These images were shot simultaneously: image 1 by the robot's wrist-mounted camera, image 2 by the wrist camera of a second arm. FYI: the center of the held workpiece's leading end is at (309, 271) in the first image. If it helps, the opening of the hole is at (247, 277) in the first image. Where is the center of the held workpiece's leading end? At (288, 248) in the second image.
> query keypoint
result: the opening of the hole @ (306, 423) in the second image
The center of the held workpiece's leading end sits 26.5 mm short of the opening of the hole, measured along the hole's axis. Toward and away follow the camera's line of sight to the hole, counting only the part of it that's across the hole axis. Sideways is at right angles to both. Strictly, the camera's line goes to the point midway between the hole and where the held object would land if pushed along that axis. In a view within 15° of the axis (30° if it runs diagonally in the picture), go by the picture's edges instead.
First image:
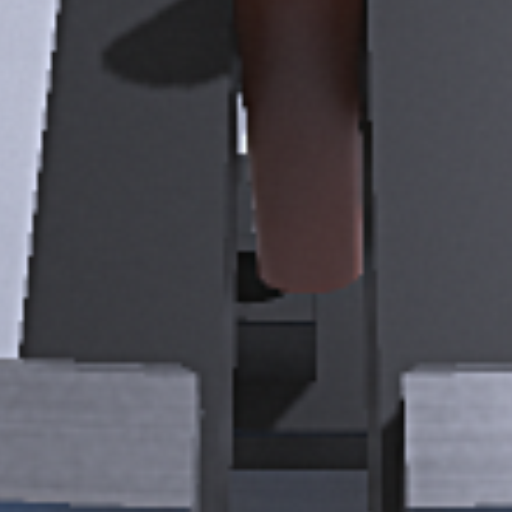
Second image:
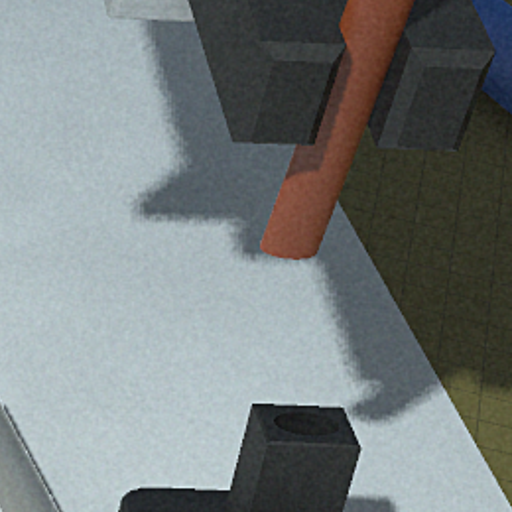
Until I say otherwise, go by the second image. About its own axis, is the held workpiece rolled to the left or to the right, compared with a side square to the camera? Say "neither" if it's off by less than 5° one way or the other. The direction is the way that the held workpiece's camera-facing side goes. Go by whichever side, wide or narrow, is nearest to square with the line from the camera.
right
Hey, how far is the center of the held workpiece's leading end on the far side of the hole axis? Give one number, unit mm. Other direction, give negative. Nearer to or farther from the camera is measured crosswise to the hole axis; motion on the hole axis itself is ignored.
+5.4
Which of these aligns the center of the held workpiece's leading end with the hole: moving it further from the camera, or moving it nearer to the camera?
nearer
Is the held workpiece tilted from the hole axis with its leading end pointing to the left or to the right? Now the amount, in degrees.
left, 5°
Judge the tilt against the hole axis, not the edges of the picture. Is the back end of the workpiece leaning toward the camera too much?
Yes
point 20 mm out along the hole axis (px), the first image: (239, 209)
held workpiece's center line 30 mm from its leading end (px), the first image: (300, 75)
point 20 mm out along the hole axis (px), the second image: (335, 318)
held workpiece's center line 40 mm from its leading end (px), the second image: (367, 37)
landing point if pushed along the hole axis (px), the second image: (252, 389)
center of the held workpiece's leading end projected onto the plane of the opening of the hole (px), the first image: (309, 353)
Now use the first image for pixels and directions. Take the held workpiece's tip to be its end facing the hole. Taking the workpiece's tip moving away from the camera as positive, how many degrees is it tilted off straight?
-10°
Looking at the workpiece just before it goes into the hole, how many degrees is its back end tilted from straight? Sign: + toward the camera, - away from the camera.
-10°
